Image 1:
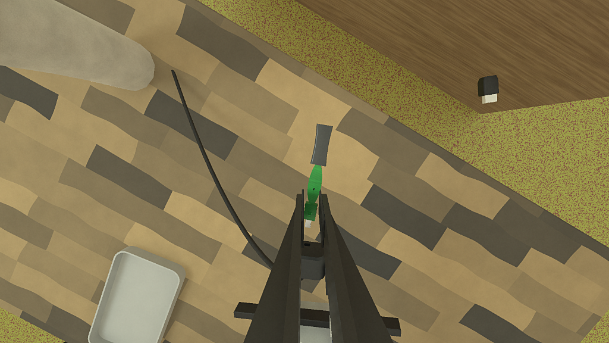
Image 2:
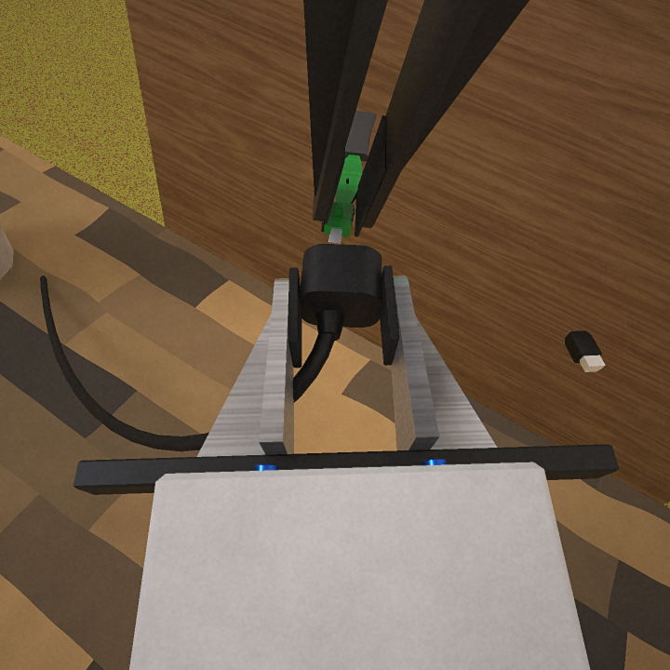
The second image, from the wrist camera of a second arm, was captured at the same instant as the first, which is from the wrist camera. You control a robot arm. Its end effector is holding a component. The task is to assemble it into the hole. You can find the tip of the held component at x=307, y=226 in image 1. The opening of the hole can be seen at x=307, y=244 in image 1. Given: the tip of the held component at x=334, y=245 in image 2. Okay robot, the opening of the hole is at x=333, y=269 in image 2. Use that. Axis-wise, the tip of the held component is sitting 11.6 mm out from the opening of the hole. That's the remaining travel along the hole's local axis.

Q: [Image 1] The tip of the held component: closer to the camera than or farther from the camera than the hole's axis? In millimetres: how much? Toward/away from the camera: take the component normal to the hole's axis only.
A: farther, 3.4 mm
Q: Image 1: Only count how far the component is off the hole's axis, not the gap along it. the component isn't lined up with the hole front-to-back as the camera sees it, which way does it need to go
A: forward, toward the camera
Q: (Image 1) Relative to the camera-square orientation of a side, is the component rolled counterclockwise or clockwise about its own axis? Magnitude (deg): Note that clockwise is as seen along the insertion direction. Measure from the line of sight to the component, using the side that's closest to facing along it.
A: Unclear from this view: probably between 17° clockwise and 55° counterclockwise. I'd look again from closer, or from another side.
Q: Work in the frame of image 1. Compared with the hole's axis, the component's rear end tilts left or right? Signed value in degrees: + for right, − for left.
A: 7
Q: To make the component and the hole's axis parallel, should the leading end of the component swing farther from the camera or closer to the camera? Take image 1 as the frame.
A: farther
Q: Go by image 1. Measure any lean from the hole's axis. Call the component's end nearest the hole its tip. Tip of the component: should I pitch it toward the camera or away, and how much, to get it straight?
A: Away, 4°
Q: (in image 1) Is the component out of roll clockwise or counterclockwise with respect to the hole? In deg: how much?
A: Unclear from this view: probably between 14° clockwise and 18° counterclockwise. A closer look or another angle would help.
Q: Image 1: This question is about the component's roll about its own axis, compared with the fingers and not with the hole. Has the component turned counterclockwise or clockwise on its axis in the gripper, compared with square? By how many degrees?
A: Hard to tell from this view: probably between 22° clockwise and 10° counterclockwise. I'd look again from closer, or from another side.
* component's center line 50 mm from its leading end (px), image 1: x=319, y=154
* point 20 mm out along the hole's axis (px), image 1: x=307, y=218
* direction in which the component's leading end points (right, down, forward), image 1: [-0.15, 0.96, 0.23]
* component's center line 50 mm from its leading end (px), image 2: x=356, y=144
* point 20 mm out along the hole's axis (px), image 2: x=336, y=216
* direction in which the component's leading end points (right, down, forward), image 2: [-0.16, 0.83, -0.53]
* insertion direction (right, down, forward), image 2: [-0.05, 0.88, -0.47]
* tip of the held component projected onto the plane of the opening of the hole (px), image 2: x=332, y=276
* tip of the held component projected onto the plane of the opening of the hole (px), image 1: x=307, y=241
